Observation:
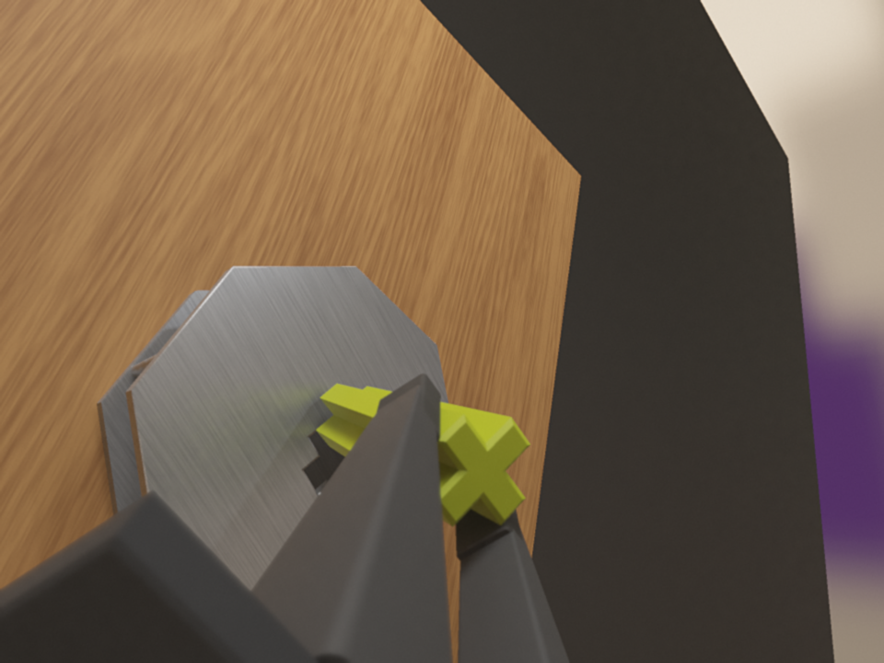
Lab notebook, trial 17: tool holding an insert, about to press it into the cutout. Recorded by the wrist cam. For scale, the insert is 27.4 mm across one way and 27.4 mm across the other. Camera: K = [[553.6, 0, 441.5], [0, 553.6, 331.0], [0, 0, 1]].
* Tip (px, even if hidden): (347, 415)
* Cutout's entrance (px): (338, 459)
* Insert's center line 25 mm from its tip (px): (366, 423)
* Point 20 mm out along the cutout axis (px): (367, 457)
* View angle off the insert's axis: 17.7°
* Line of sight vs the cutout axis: 33.1°
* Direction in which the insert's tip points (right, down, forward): [-0.44, 0.02, 0.90]
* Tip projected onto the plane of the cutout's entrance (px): (339, 416)
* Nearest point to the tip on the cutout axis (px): (347, 458)
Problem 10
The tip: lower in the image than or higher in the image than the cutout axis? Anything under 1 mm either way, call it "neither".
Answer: Higher
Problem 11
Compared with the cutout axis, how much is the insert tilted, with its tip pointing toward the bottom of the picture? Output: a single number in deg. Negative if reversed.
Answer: -10.1
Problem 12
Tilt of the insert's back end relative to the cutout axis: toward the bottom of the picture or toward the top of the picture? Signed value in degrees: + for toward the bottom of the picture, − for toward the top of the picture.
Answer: 10.1
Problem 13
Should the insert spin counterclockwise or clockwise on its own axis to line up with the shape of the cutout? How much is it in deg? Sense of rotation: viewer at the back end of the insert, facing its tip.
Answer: 8.3° clockwise
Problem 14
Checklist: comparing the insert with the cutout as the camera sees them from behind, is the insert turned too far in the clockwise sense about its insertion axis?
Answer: No
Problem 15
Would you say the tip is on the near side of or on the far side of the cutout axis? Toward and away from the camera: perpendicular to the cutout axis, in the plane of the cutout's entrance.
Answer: Far side
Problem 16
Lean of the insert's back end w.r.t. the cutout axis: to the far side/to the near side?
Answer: Near side
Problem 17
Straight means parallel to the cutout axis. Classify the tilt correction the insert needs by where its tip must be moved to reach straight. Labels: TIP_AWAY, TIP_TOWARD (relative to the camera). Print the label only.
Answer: TIP_TOWARD
